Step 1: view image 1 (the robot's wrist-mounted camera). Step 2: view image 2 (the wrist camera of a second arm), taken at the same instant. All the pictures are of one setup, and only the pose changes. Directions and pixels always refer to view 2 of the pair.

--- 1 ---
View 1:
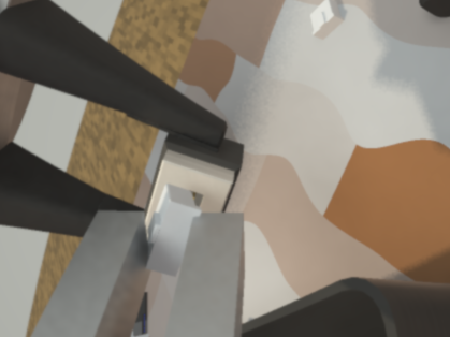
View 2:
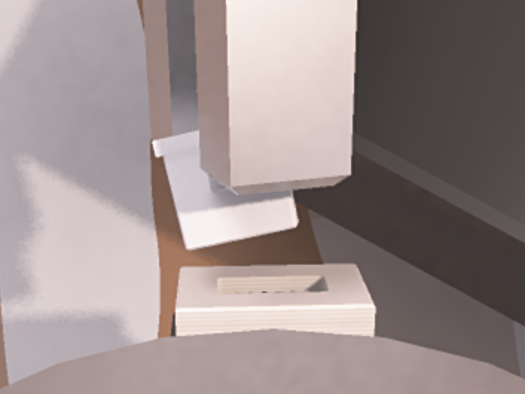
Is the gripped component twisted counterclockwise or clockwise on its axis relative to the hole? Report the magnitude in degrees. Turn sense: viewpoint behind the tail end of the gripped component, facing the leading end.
Clockwise, 4.4°

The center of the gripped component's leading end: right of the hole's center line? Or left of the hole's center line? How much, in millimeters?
Left, 3.9 mm

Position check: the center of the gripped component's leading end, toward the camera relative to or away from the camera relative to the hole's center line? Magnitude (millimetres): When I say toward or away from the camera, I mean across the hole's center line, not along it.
Toward, 3.8 mm

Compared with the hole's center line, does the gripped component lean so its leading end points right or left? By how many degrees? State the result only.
Right, 12.1°

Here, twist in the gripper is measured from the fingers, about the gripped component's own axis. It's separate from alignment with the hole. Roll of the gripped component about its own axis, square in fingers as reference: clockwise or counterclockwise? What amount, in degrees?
Clockwise, 23.3°
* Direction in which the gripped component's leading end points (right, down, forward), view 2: [0.22, 0.94, 0.28]

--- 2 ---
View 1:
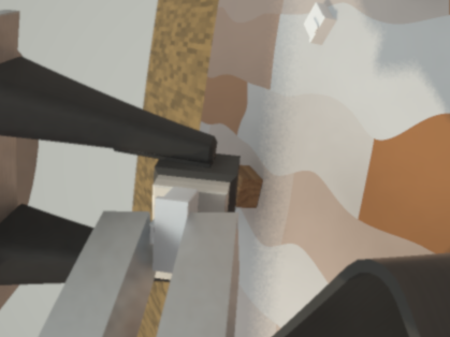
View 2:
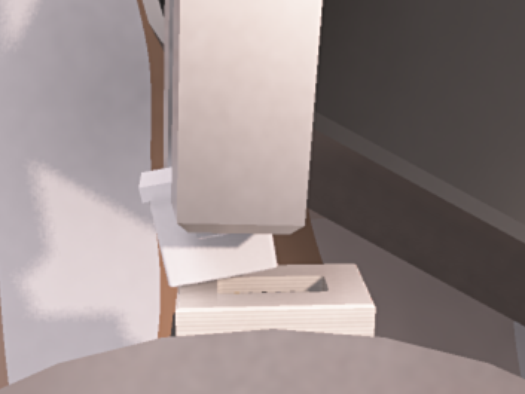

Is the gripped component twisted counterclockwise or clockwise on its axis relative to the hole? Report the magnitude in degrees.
Counterclockwise, 0.7°

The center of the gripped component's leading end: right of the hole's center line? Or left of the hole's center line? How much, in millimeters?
Left, 6.8 mm

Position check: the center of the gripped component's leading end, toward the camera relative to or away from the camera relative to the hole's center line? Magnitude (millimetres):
Toward, 0.9 mm

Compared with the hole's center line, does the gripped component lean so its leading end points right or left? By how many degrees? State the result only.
Right, 9.2°

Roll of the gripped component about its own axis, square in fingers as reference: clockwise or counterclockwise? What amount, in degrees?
Clockwise, 5.8°
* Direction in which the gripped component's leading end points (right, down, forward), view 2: [0.16, 0.85, 0.50]

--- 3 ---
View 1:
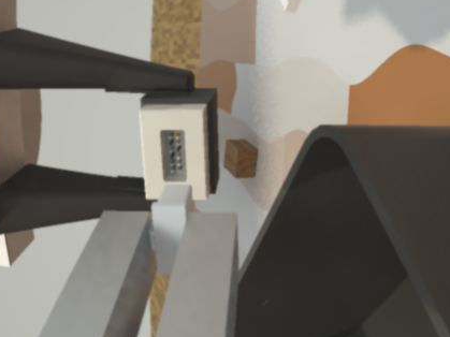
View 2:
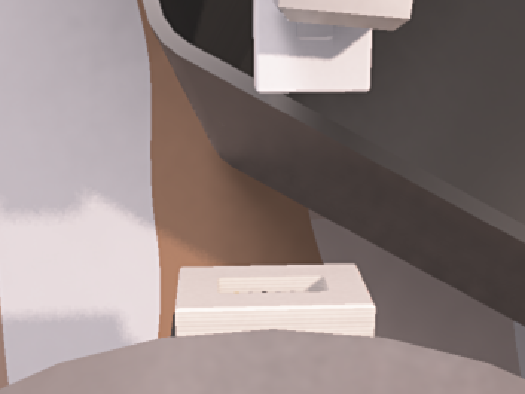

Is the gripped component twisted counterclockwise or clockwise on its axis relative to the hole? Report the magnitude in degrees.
0.0°

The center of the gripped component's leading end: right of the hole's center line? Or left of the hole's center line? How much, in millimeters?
Right, 5.2 mm

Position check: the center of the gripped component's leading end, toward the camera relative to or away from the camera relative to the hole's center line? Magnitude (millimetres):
Away, 6.0 mm

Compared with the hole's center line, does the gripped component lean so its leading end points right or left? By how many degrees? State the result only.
Right, 0.2°

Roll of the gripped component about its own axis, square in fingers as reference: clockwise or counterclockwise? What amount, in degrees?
0.0°
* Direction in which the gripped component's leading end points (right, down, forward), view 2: [0.01, 0.90, 0.43]

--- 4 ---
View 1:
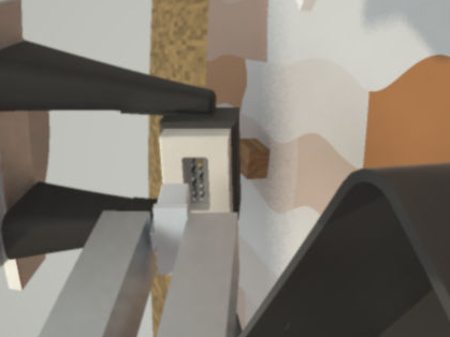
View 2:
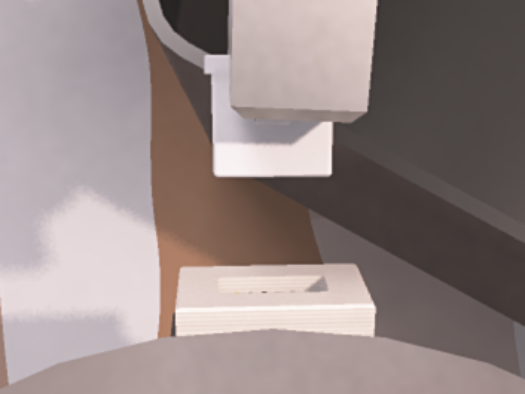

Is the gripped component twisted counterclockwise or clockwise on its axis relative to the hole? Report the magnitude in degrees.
Clockwise, 1.6°

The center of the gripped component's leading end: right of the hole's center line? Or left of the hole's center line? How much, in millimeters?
Right, 0.1 mm

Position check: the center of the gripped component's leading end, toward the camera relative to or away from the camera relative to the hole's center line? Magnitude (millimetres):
Toward, 2.6 mm

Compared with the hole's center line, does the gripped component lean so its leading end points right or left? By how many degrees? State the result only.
Left, 0.1°

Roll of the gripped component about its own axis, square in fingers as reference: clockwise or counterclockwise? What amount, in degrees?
Clockwise, 1.7°
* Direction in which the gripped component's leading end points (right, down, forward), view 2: [0.00, 0.93, 0.37]
